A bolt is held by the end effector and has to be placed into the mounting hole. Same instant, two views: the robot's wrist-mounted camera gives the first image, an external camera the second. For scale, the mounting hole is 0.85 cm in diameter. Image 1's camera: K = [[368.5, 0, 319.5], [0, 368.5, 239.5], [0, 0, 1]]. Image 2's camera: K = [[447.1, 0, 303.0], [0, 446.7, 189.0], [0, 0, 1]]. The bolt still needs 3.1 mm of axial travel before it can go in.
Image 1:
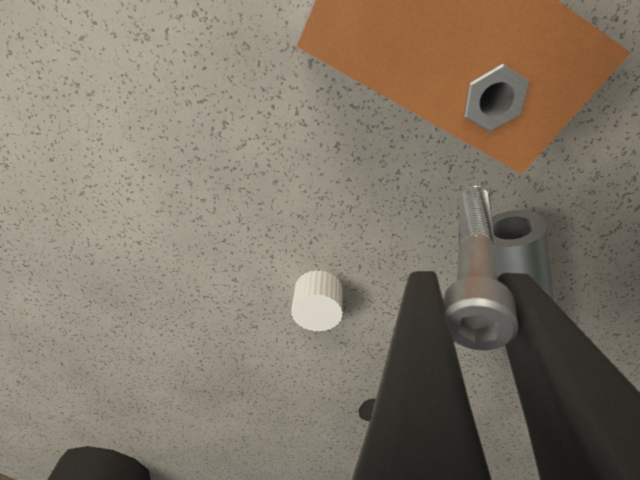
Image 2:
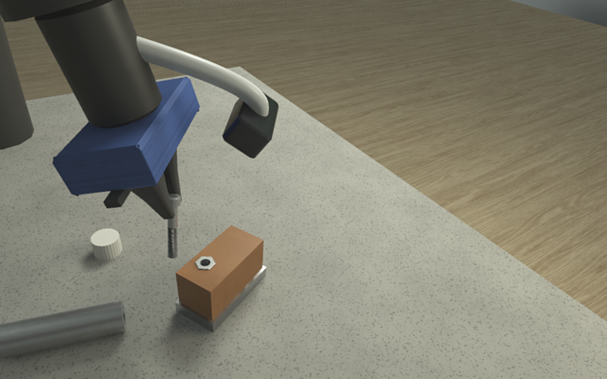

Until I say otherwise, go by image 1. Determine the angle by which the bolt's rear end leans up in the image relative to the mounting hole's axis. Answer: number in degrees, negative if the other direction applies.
0
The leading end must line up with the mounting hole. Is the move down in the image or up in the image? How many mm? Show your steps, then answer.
Leading end at (474, 197), mounting hole at (496, 99)
Gap along the axis ≈ 3.1 mm
Pushed straight in, it lands at (471, 193)
Its miss has a component of 95.7 px down in the image
Scale that way ≈ 3.63 px/mm
Offset = 95.7 / 3.63 = 26.4 mm
Answer: Up, 26.4 mm
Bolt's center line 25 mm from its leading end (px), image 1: (476, 244)
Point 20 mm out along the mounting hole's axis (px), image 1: (529, 123)
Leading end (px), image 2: (172, 256)
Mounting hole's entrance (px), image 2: (205, 262)
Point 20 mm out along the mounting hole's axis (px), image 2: (204, 244)
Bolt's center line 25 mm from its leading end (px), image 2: (172, 228)
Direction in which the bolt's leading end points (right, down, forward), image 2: [-0.09, 0.94, 0.34]
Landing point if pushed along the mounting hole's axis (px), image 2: (173, 259)
